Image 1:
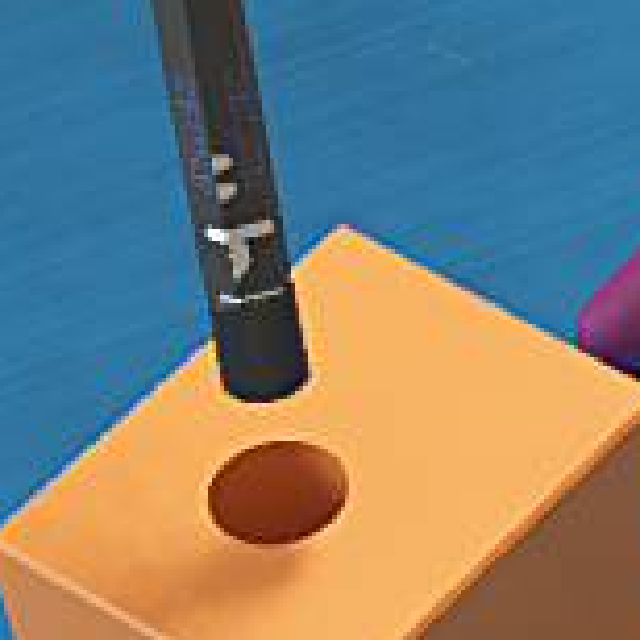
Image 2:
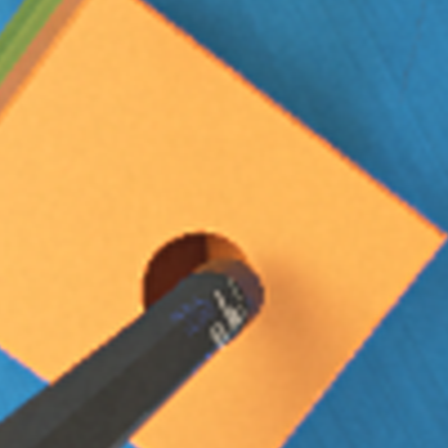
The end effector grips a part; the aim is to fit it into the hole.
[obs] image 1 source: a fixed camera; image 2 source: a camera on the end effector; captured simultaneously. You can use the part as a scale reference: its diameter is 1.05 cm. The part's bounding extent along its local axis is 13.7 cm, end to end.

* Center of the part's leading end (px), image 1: (267, 387)
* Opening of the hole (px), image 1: (278, 492)
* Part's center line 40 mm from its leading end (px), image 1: (210, 76)
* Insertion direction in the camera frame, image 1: [0.00, 0.65, 0.76]
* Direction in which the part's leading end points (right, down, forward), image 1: [0.06, 0.88, 0.47]
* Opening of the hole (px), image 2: (198, 289)
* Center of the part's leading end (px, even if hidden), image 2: (227, 293)
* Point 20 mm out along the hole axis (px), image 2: (220, 307)
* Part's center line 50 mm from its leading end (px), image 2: (140, 369)
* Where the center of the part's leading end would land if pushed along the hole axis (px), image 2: (205, 276)
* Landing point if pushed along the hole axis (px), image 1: (293, 498)
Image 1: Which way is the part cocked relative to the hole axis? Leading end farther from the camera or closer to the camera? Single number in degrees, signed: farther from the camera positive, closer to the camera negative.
-21
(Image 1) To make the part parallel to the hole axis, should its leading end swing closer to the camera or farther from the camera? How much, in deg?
Farther, 21 deg
